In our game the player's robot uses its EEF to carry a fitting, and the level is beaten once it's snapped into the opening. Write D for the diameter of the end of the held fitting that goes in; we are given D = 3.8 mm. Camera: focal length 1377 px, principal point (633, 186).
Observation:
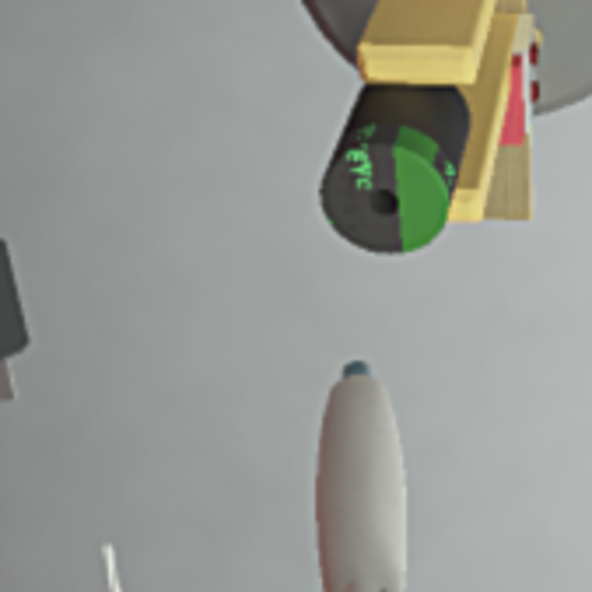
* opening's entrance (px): (384, 202)
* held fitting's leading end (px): (356, 372)
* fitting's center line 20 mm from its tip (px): (360, 486)
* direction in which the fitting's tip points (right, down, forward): [-0.19, -0.52, 0.83]
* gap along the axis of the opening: 24.9 mm
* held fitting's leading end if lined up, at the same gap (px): (347, 312)
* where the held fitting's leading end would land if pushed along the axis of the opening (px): (391, 258)

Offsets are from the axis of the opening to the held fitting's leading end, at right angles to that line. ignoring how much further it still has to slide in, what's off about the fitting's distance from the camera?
it's too far

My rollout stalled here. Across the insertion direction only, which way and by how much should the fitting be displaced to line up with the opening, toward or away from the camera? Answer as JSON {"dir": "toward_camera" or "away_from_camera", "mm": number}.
{"dir": "toward_camera", "mm": 8.5}

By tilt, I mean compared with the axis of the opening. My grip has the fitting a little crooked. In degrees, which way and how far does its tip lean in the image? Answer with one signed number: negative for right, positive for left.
12°
